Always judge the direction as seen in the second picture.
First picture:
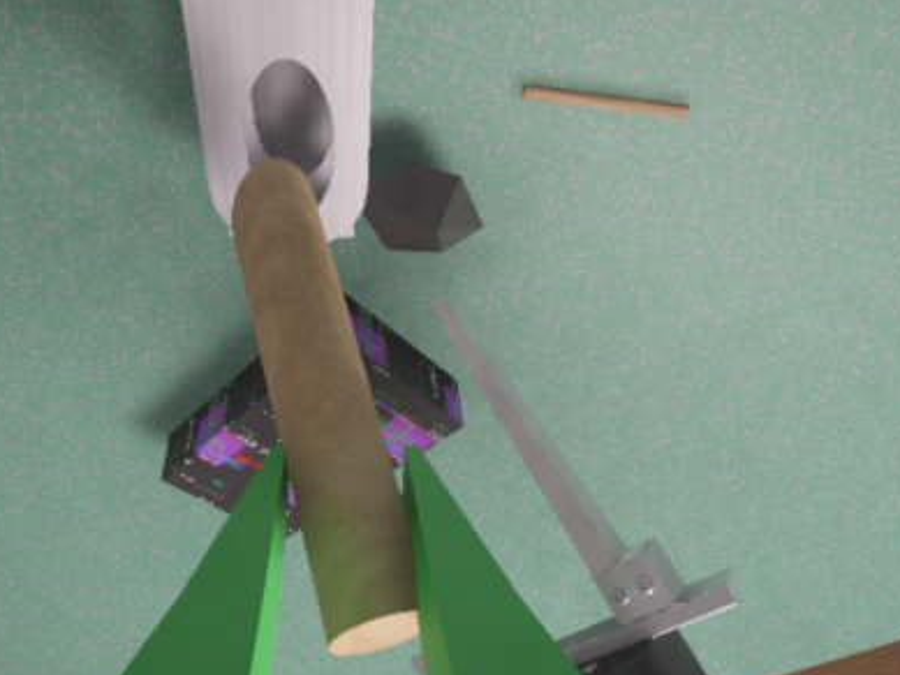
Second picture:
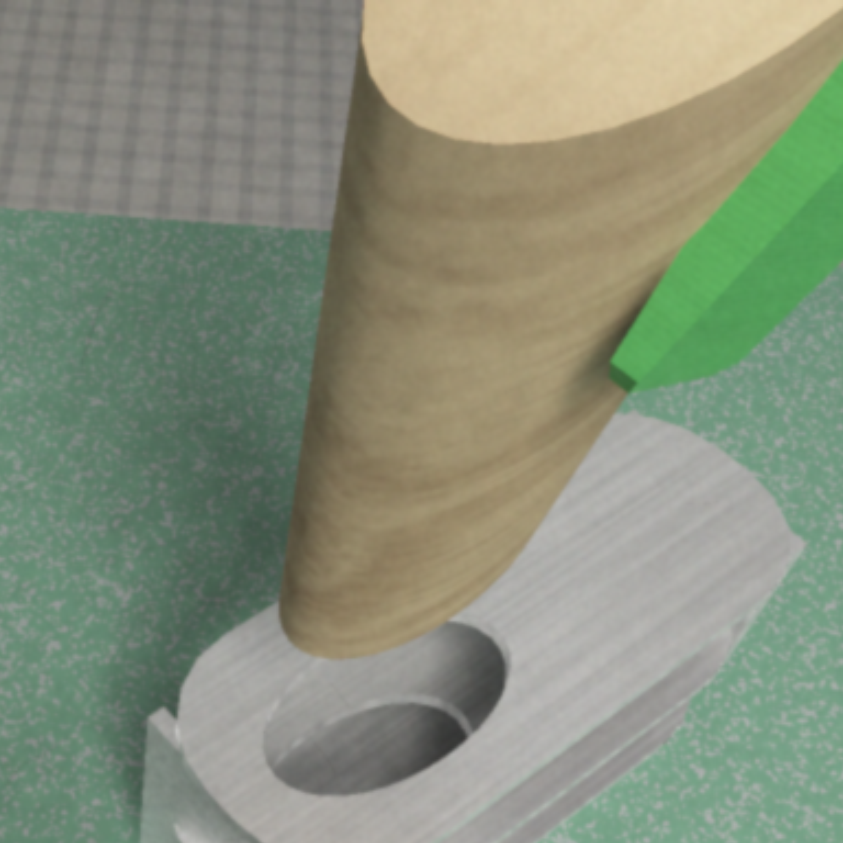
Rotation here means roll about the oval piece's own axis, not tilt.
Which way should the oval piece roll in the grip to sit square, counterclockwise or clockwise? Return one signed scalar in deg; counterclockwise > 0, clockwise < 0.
+2
